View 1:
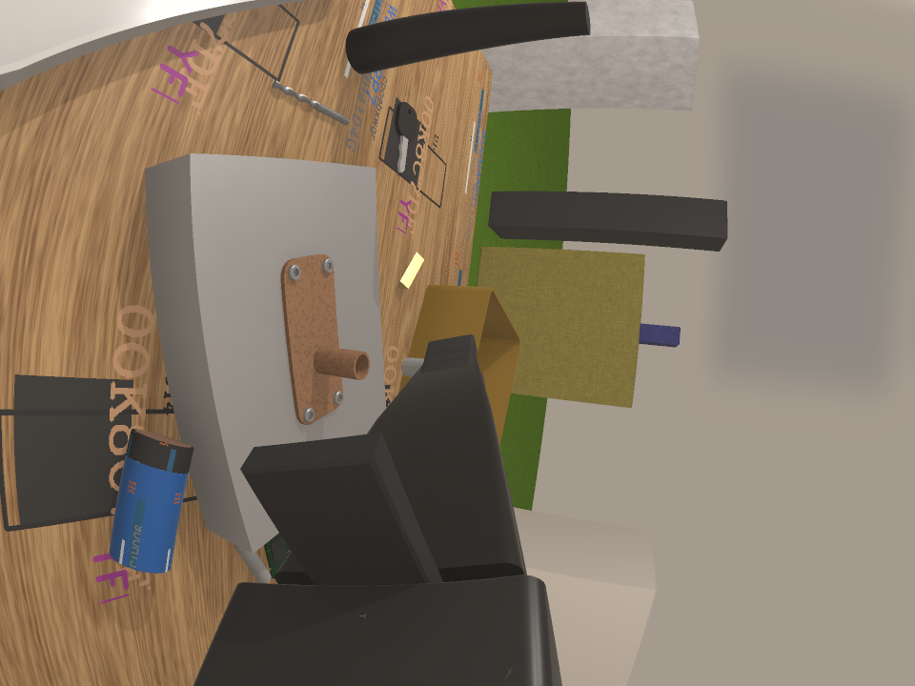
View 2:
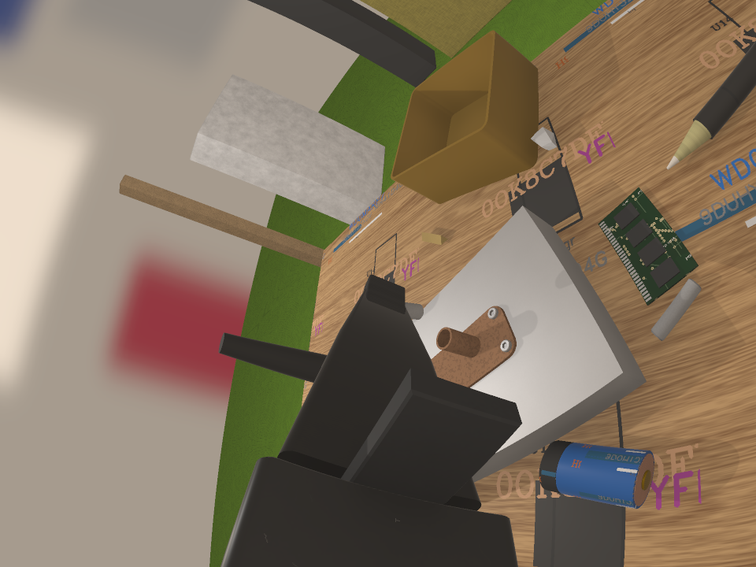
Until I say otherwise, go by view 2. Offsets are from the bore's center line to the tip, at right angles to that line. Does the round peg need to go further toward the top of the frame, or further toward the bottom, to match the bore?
Further toward the bottom
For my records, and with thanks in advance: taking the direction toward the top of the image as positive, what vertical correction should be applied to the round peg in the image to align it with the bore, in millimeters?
-9.3 mm
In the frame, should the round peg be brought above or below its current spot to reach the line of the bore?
Below
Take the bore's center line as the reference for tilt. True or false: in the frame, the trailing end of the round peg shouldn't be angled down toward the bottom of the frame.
True
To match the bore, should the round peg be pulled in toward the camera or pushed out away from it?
Pulled in
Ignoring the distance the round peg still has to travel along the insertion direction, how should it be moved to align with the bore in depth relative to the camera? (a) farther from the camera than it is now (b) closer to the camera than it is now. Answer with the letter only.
b
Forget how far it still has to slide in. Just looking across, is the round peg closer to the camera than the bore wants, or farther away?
farther away
